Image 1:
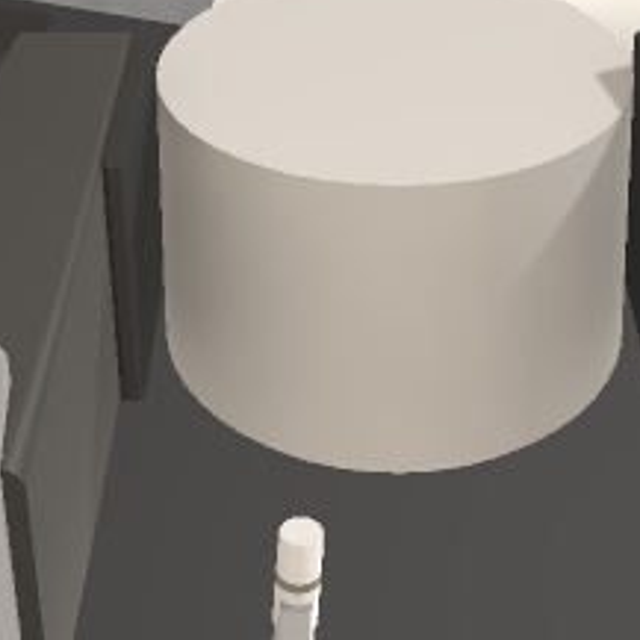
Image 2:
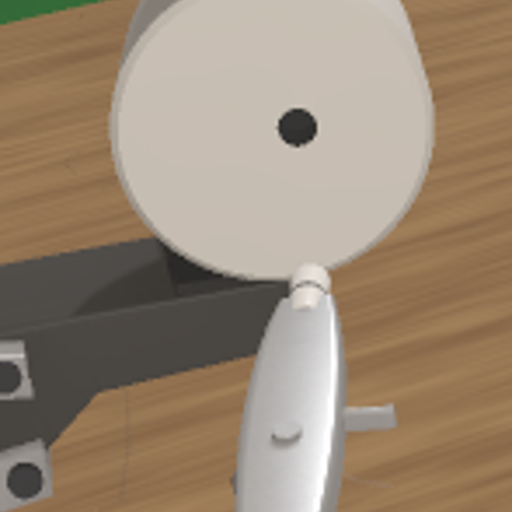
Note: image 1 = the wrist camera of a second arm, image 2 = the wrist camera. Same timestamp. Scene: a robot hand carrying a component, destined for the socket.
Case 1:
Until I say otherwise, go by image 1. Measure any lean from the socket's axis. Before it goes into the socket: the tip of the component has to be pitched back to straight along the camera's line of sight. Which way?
Toward the lens

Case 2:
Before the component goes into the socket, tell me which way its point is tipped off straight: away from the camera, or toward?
Away

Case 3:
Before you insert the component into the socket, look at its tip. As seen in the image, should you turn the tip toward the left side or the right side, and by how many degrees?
The left side, 4 degrees

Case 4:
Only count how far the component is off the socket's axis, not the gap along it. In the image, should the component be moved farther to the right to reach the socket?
Yes

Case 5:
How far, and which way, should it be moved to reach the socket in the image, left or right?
8.8 mm right

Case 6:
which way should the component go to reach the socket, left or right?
right
